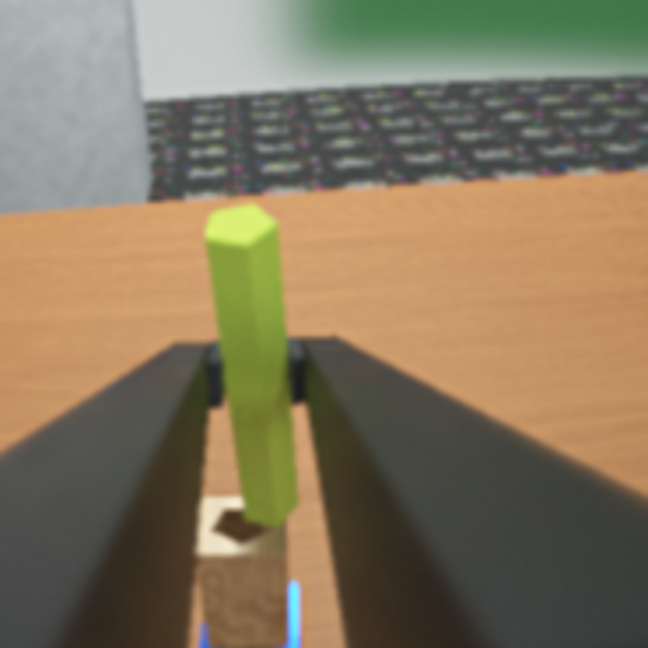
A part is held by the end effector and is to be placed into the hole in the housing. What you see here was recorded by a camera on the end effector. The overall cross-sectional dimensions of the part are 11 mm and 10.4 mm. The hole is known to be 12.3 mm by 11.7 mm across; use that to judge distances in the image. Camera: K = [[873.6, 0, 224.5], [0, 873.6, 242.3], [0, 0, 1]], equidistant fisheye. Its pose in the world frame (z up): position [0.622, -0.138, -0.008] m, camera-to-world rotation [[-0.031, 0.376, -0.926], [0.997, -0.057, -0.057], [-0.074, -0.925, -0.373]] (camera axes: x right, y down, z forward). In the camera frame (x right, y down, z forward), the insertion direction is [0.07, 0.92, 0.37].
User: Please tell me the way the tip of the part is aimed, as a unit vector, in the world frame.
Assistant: [-0.22, 0.02, -0.98]
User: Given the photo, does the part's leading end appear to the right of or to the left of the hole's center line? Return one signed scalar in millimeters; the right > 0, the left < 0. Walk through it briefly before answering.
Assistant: Tip at [269, 506], hole at [241, 523]
Gap along the axis ≈ 2.6 mm
Pushed straight in, it lands at [270, 516]
Its miss has a component of 29.0 px to the right
Scale that way ≈ 5.11 px/mm
Offset = 29.0 / 5.11 = 5.7 mm
Final answer: +5.7
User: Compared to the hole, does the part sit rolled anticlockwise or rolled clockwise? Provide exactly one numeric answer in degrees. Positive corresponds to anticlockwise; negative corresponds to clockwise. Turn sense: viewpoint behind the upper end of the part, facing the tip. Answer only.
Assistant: +14
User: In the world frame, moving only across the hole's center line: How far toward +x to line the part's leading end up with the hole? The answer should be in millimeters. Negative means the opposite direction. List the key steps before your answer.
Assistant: Move to the right ≈ -5.7 mm, along [-0.05, 1.00, 0.00]
Move away from the viewer ≈ -1.6 mm, along [-1.00, -0.05, 0.00]
x: -5.7 × -0.05 + -1.6 × -1.0 = 1.9 mm
Final answer: +1.9
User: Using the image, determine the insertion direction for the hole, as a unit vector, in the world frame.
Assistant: [0.00, 0.00, -1.00]
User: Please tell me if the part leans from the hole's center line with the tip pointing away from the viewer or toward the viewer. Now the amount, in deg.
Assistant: Away, 12°
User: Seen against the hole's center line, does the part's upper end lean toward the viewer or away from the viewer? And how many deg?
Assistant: Toward, 12°
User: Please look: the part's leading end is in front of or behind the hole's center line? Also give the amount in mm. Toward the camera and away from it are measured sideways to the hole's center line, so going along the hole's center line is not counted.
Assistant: Behind, 1.6 mm
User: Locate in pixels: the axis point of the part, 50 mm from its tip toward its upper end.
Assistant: [248, 309]
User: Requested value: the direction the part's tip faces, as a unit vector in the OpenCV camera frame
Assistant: [0.10, 0.82, 0.56]
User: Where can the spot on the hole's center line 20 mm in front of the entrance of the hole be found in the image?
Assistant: [235, 441]
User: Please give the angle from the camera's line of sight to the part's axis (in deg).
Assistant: 38°
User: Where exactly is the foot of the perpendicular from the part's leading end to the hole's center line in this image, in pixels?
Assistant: [241, 513]
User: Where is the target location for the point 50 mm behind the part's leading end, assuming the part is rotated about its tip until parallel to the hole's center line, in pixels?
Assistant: [255, 273]
